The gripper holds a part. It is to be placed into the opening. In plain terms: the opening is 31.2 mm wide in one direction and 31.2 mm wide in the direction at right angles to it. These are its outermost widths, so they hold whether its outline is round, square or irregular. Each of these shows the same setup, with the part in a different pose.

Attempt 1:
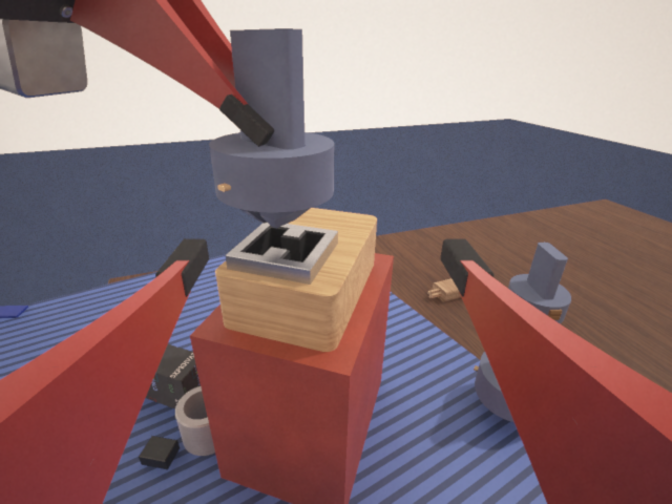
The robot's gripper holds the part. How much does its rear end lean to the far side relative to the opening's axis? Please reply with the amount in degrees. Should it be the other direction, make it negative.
0

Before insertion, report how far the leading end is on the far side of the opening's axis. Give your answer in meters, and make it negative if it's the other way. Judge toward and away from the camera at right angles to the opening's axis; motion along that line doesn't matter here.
0.0017

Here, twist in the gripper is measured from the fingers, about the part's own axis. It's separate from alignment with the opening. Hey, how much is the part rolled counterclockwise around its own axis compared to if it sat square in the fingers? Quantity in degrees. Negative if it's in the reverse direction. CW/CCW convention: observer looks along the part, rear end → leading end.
-22

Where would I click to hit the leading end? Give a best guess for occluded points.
(277, 220)

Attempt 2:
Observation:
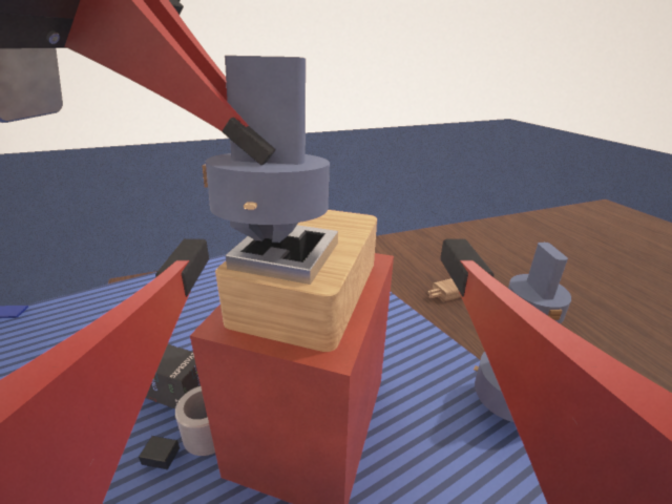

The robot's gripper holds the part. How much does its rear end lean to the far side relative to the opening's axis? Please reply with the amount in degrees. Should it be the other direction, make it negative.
5

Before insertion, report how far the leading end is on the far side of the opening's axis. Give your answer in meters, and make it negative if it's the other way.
0.0034

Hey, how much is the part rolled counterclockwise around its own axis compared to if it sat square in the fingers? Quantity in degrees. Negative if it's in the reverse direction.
2

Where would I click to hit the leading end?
(270, 236)

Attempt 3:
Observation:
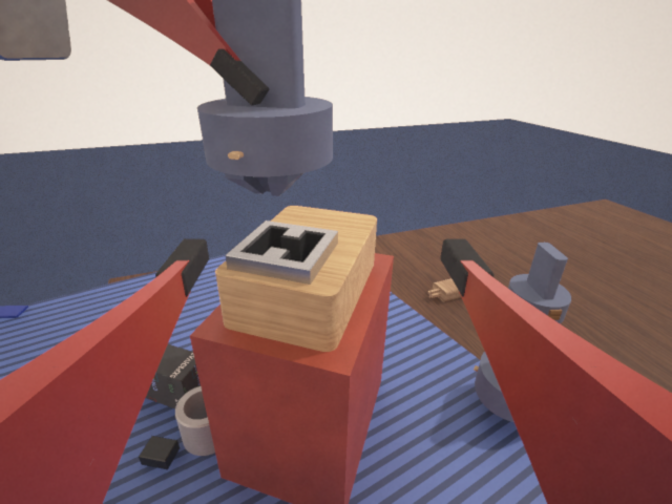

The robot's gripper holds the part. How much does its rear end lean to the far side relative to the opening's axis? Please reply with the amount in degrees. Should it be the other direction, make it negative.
-2

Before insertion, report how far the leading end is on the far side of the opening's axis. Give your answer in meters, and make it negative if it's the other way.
0.0016

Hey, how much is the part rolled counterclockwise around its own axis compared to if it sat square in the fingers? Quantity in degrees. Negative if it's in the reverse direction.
-1

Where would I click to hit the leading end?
(272, 190)

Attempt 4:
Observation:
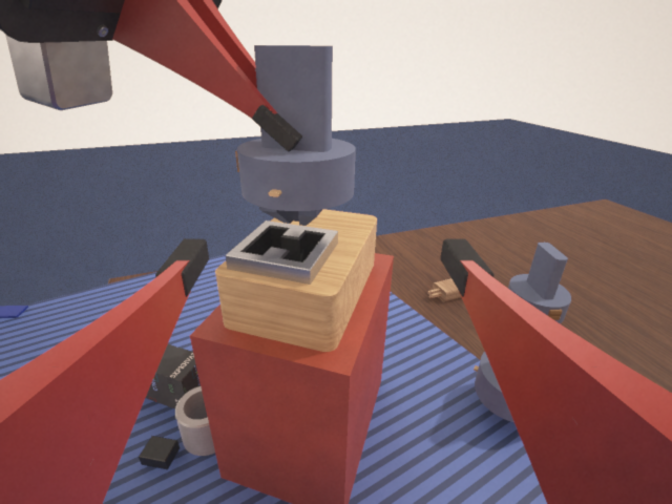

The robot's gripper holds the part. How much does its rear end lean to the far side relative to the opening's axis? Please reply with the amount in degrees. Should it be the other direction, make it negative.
0

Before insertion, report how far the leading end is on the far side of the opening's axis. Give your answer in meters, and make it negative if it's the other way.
0.0144

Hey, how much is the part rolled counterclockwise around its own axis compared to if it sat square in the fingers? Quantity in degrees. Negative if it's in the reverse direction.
0

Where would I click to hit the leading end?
(299, 219)

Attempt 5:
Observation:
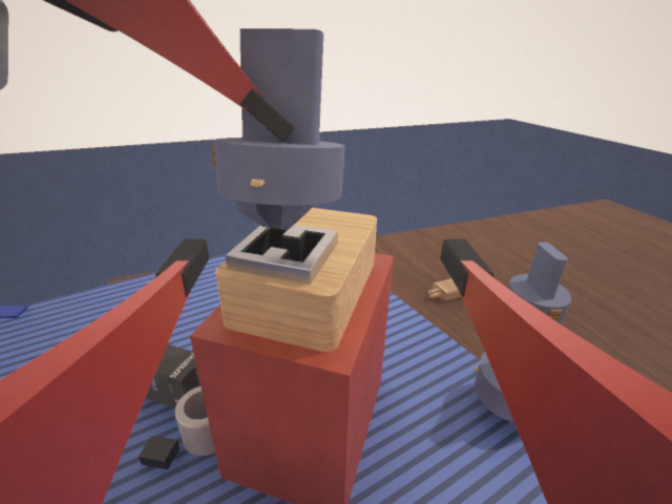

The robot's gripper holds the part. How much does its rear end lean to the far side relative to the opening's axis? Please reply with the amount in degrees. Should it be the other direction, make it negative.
8

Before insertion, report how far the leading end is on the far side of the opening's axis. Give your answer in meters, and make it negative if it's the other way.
-0.0049

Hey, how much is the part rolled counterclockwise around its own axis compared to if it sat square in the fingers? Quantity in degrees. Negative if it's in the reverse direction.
-18

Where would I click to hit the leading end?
(279, 225)

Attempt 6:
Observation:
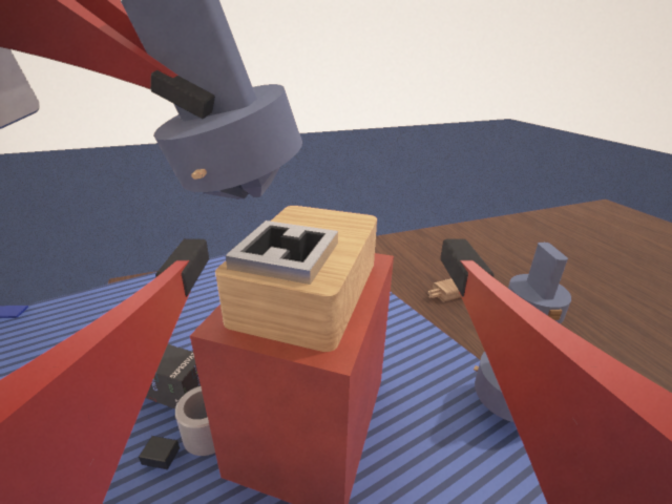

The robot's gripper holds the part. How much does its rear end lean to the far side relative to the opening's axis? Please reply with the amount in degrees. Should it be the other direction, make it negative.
-6

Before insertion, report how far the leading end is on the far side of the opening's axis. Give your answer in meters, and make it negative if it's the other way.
-0.0007

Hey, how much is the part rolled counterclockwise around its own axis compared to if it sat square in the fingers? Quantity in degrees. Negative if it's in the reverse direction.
0

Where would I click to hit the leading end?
(254, 191)

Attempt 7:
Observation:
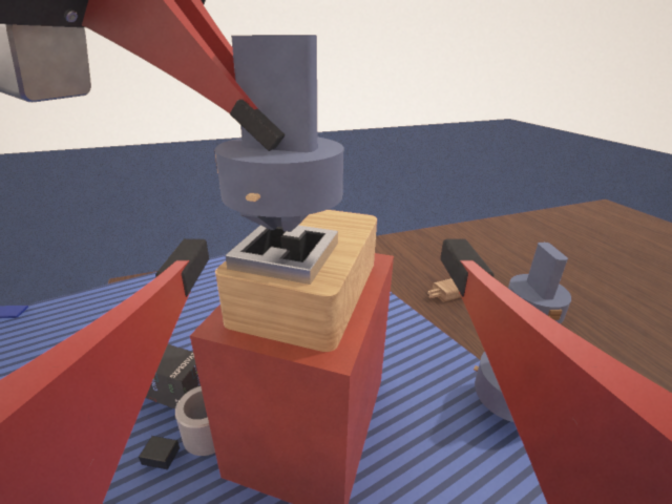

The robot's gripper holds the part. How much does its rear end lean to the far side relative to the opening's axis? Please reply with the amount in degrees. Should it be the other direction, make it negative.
0

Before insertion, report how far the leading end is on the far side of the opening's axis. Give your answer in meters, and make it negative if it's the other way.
0.0000

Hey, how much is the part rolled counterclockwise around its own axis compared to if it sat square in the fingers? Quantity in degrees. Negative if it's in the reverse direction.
0

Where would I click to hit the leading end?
(284, 225)

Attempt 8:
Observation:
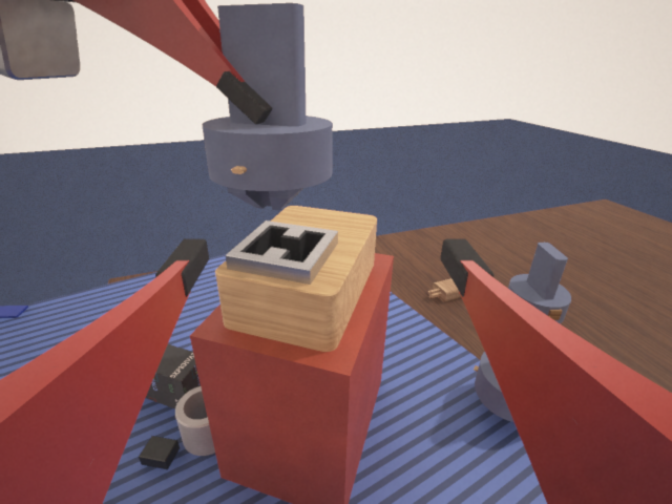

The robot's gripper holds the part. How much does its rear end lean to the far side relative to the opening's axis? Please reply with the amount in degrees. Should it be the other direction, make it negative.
1

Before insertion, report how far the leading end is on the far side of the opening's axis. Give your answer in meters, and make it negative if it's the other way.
0.0029

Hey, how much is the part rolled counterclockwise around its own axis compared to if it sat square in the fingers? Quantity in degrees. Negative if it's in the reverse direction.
0

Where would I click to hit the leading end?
(273, 204)
